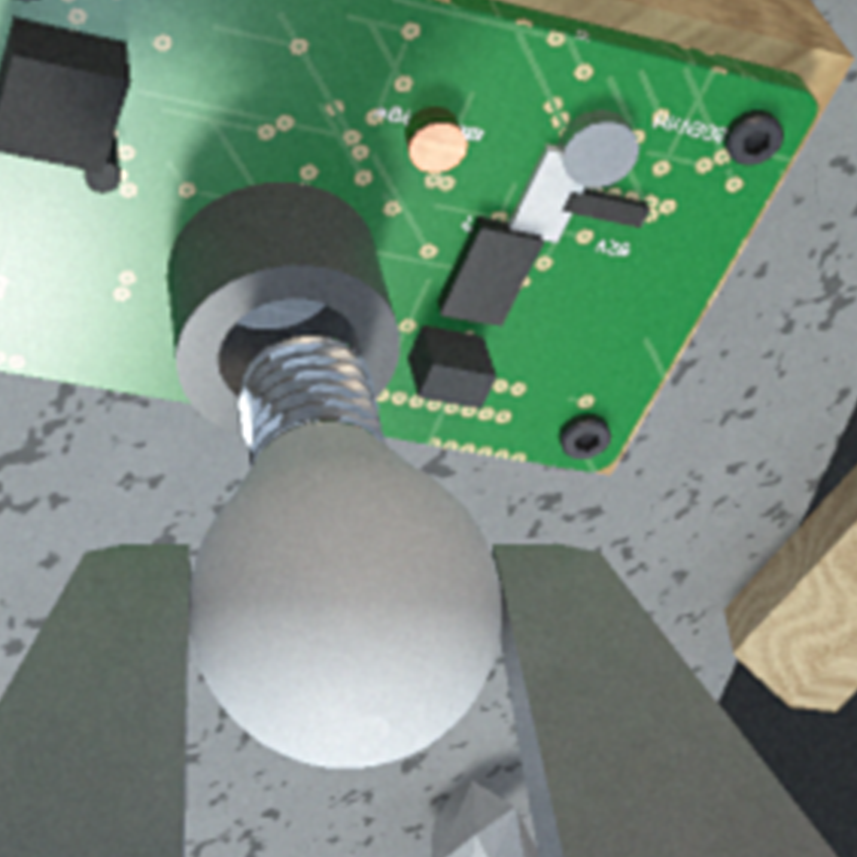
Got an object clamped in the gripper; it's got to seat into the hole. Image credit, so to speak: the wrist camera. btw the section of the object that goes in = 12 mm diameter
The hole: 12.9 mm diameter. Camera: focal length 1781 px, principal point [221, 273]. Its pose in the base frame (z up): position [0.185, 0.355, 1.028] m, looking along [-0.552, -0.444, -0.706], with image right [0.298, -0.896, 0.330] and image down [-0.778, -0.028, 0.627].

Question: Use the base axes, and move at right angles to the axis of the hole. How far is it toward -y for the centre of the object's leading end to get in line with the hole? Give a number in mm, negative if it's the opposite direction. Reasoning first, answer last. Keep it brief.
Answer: Move to the right ≈ -1.0 mm, along [0.46, -0.86, 0.22]
Move further from the camera ≈ -1.4 mm, along [-0.89, -0.45, 0.12]
y: -1.0 × -0.86 + -1.4 × -0.45 = 1.5 mm
Answer: -1.5
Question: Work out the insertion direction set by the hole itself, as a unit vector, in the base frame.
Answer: [0.00, -0.25, -0.97]
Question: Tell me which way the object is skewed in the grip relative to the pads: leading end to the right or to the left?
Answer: left
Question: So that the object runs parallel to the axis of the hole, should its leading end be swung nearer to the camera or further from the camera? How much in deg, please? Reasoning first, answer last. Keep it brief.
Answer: Leading end at [305, 382]
30 mm back along its center line: [350, 640]
If it were straight, that would be at [357, 637]
The difference has a component of 1.1 px further from the camera
At about 8.71 px/mm, that's 1.1 / 8.71 = 0.1 mm
Its back end leans asin(0.1 / 30) = 0° that way
Answer: 0°
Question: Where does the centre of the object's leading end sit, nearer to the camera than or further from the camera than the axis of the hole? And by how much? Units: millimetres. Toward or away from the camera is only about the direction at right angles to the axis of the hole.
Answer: 1.4 mm further
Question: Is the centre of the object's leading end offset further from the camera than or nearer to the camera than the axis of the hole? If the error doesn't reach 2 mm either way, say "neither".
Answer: neither
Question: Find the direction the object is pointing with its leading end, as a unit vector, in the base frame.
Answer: [0.01, -0.26, -0.96]
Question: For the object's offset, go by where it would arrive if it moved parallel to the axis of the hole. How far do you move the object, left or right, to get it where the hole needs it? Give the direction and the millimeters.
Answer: 1.0 mm left
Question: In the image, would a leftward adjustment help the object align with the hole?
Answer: Yes
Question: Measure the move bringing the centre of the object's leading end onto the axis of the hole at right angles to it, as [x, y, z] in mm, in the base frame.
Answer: [0.8, 1.5, -0.4]
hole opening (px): [288, 356]
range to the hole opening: 16.1 cm
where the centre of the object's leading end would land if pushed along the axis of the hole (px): [301, 365]
